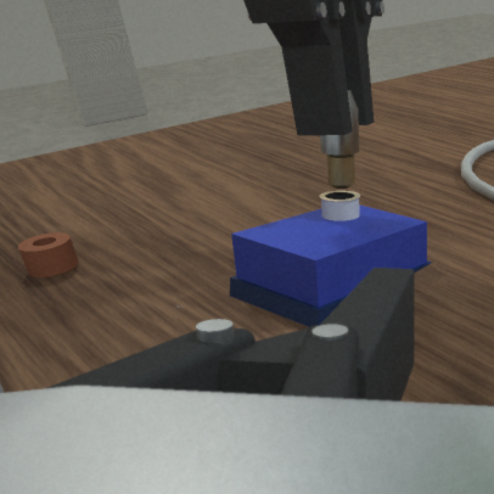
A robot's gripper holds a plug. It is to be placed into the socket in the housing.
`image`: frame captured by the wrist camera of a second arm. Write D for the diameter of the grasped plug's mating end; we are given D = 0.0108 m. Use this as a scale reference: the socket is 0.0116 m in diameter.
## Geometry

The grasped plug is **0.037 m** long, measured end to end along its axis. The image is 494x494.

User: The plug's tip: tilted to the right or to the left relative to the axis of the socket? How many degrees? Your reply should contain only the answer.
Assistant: 0 degrees
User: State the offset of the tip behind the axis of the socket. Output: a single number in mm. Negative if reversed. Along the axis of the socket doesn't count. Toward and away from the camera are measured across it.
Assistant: +2.5
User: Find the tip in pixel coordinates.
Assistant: (342, 186)
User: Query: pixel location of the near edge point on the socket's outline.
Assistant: (340, 199)
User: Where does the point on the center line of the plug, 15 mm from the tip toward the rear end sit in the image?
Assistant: (340, 148)
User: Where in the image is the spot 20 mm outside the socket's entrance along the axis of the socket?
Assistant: (337, 144)
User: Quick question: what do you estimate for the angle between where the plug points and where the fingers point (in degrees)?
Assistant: 5
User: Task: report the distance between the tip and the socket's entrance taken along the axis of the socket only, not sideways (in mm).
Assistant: 3.2
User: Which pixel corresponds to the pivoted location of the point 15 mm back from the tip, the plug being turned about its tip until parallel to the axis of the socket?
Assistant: (340, 148)
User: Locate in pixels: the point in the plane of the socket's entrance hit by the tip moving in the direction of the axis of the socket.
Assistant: (342, 194)
